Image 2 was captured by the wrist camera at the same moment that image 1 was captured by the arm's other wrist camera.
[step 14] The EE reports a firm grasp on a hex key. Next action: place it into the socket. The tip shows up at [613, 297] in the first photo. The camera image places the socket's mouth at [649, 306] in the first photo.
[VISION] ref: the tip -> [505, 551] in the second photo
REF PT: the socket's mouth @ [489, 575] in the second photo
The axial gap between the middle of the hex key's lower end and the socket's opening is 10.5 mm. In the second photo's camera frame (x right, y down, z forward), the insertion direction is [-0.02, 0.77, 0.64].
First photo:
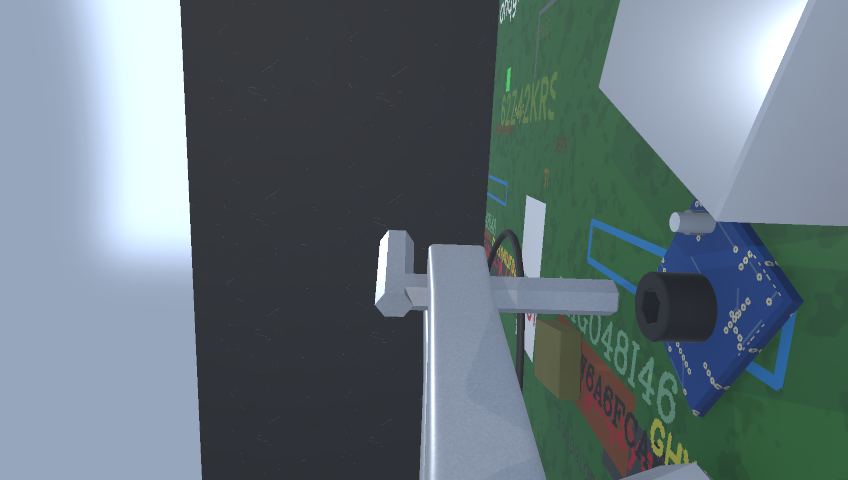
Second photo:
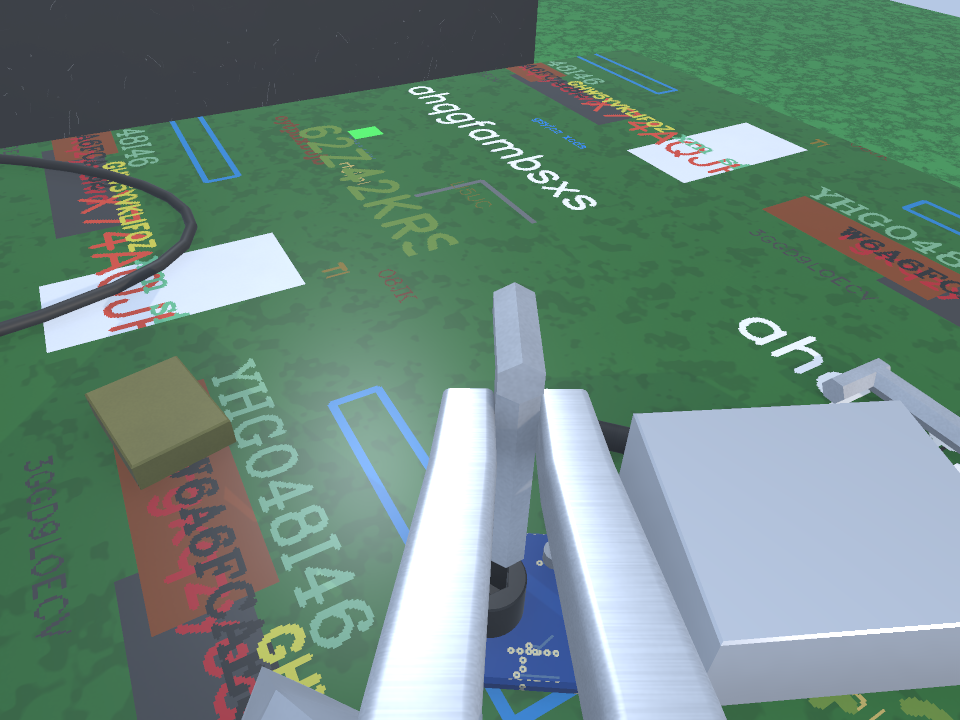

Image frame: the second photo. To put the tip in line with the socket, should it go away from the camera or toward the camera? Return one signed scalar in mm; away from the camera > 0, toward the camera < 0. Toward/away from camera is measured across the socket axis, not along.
+0.3
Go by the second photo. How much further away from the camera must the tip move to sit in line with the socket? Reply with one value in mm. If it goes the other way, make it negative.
+0.3
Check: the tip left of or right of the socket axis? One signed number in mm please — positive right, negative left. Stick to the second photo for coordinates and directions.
+3.2
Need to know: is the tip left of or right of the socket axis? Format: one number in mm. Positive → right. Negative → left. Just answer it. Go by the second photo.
+3.2
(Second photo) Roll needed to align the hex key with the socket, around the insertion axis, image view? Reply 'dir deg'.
cw 4
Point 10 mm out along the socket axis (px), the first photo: [610, 305]
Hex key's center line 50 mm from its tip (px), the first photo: [409, 291]
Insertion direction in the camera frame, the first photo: [1.00, 0.03, 0.04]
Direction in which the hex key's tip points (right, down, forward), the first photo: [1.00, 0.03, 0.04]
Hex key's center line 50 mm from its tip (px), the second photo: [518, 381]
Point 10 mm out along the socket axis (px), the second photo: [490, 550]
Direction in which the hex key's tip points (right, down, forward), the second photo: [-0.02, 0.77, 0.64]
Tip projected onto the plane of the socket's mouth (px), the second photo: [503, 577]
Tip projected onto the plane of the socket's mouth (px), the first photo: [655, 299]
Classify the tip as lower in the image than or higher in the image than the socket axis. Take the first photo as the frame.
Higher
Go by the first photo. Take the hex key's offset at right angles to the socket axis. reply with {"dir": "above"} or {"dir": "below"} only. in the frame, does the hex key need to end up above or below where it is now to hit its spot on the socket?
{"dir": "below"}
